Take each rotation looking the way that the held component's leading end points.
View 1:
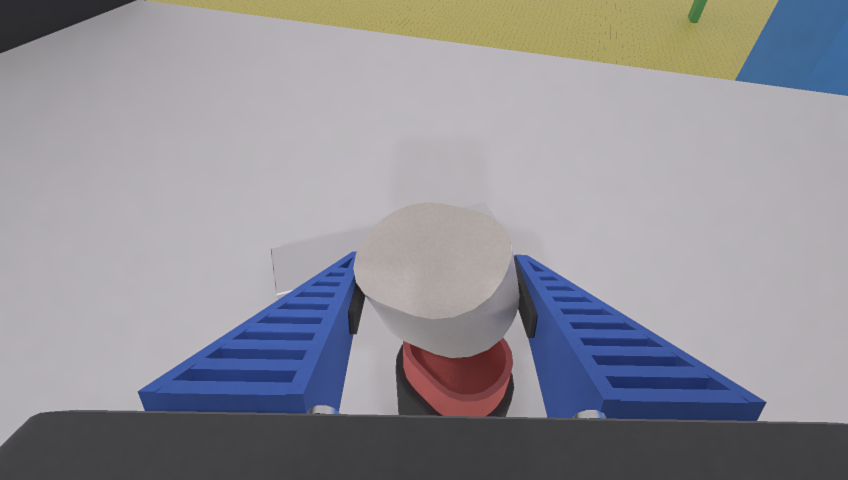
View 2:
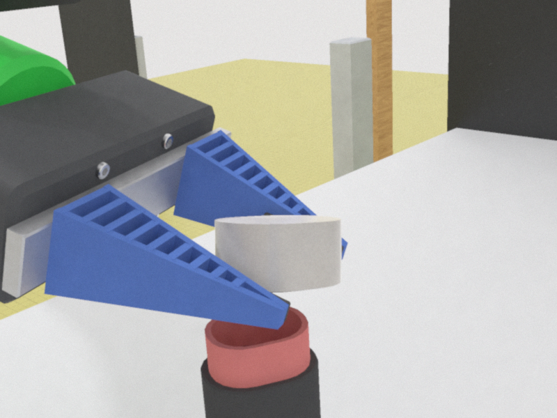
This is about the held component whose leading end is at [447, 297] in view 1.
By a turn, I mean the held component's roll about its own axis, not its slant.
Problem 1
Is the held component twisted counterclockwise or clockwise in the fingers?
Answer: clockwise
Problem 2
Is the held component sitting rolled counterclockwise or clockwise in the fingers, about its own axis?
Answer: clockwise
